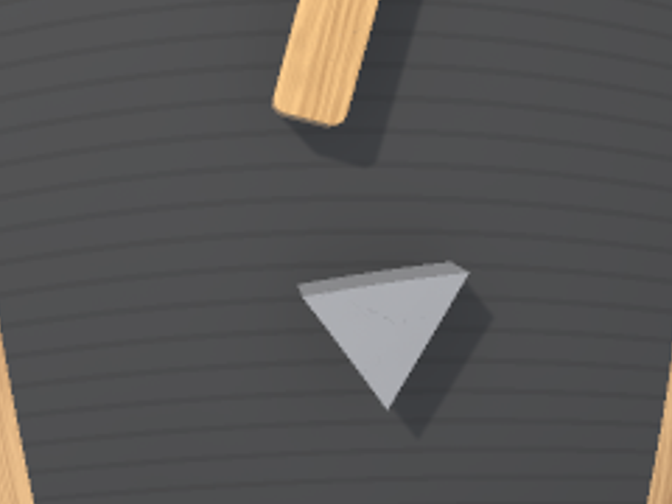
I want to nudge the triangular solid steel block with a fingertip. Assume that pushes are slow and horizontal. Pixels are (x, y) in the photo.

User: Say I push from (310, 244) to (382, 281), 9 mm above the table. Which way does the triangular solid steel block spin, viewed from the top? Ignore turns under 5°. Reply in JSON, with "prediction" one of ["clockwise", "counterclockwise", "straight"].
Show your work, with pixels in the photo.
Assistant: In the photo, it goes mostly right.
The center of mass is at (381, 318).
The push's line passes above the center of mass.
Pushing right, above the center of mass, turns it clockwise.
Answer: {"prediction": "clockwise"}
